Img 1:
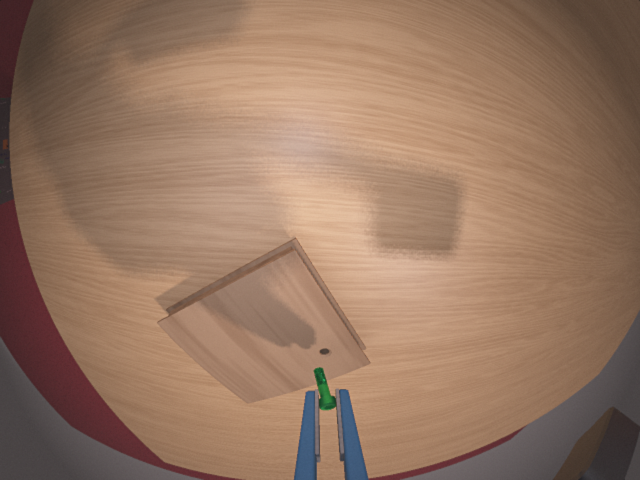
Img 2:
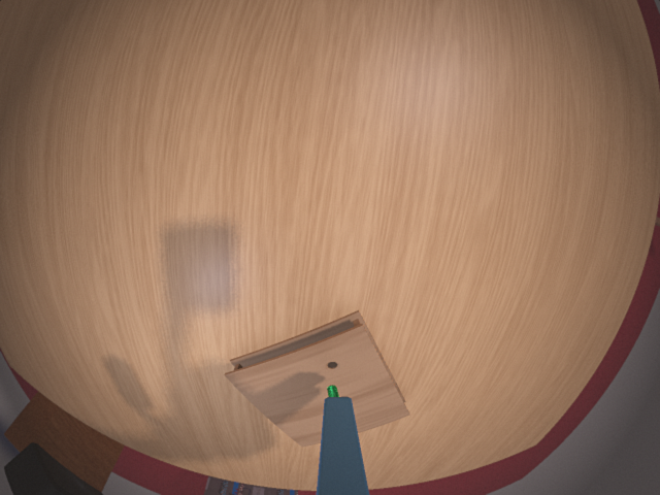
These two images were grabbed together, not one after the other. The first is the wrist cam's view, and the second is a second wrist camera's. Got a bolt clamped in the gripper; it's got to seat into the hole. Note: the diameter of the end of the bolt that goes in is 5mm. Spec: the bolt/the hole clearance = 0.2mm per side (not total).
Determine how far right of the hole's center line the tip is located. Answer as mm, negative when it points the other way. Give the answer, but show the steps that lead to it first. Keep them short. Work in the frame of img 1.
Tip at [318, 369], hole at [324, 352]
Gap along the axis ≈ 11.8 mm
Pushed straight in, it lands at [317, 352]
Its miss has a component of 7.4 px left
Scale that way ≈ 1.93 px/mm
Offset = 7.4 / 1.93 = 3.8 mm
So: -3.8
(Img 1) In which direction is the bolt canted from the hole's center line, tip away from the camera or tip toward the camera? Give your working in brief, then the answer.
Tip at [318, 369]
20 mm back along its center line: [328, 404]
If it were straight, that would be at [321, 404]
The difference has a component of 1.9 px away from the camera
At about 1.08 px/mm, that's 1.9 / 1.08 = 1.8 mm
Its tail end leans asin(1.8 / 20) = 5° that way, so its tip points toward the camera
So: Toward
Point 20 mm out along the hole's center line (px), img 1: [327, 383]
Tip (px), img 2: [332, 388]
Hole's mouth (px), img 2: [332, 366]
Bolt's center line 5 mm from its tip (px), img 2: [333, 394]
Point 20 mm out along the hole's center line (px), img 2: [334, 396]
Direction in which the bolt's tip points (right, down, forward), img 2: [-0.13, -0.17, 0.98]
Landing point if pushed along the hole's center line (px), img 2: [330, 371]
